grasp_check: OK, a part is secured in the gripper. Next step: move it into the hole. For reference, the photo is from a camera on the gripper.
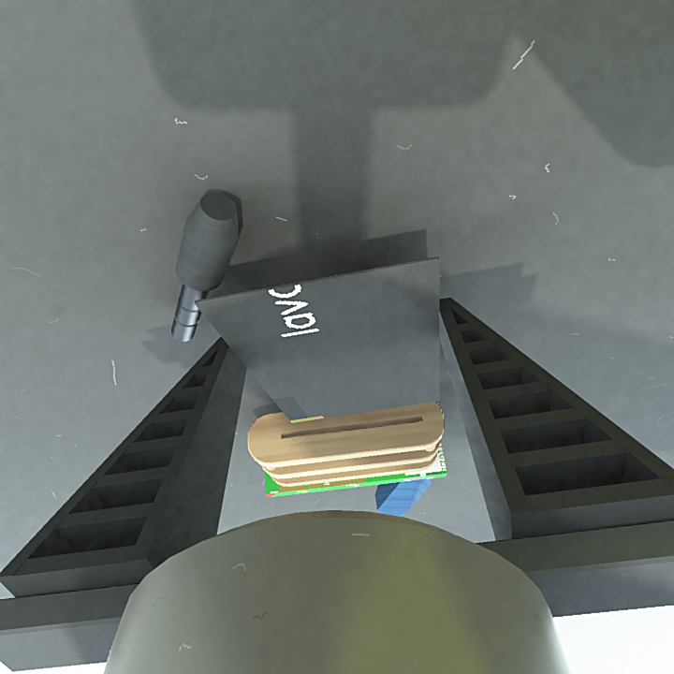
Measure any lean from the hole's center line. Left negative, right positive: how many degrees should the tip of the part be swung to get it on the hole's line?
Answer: -4°

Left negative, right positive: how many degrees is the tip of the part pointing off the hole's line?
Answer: 4°

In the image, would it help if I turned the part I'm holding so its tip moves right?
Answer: No

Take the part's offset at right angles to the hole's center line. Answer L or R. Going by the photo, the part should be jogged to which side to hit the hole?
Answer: L

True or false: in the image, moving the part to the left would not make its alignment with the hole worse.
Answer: True

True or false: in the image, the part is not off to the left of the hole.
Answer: True
